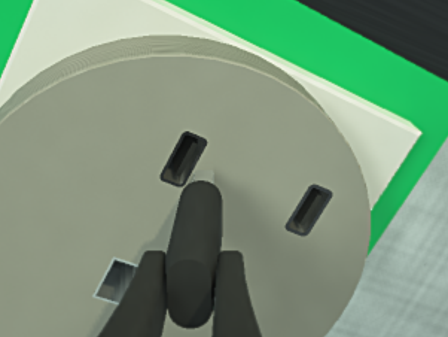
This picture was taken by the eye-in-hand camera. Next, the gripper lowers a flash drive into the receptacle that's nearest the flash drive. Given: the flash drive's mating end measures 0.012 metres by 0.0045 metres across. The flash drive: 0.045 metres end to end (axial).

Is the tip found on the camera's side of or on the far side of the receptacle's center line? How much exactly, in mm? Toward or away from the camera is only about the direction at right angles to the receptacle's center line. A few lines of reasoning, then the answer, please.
Tip at (204, 193), receptacle at (183, 159)
Gap along the axis ≈ 1.1 mm
Pushed straight in, it lands at (204, 190)
Its miss has a component of 35.0 px away from the camera
Scale that way ≈ 3.66 px/mm
Offset = 35.0 / 3.66 = 9.6 mm
So: 9.6 mm to the far side
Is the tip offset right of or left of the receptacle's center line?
Right
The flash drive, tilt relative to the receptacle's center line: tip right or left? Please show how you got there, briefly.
Tip at (204, 193)
30 mm back along its center line: (195, 252)
If it were straight, that would be at (223, 264)
The difference has a component of 23.8 px left
At about 5.02 px/mm, that's 23.8 / 5.02 = 4.7 mm
Its back end leans asin(4.7 / 30) = 9° that way, so its tip points right
So: Right
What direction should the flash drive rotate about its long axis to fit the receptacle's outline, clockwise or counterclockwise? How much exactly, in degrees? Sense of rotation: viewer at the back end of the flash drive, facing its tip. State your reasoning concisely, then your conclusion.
Across its tip, its midline runs from (195, 193) to (214, 193)
Matched to the receptacle, that would run from (196, 188) to (213, 197)
So it's rolled about 28° counterclockwise
So: 28 degrees clockwise
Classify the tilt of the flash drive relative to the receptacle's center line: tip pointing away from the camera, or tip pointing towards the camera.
Away
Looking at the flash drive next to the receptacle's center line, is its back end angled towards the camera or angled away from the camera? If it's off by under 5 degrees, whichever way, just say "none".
Towards
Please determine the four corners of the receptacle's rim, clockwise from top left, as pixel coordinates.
(185, 133), (204, 141), (181, 185), (162, 177)
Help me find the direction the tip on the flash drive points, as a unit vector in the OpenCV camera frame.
[0.00, -0.31, 0.95]
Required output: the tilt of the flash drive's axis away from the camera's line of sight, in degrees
24
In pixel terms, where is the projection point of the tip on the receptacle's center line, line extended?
(183, 161)
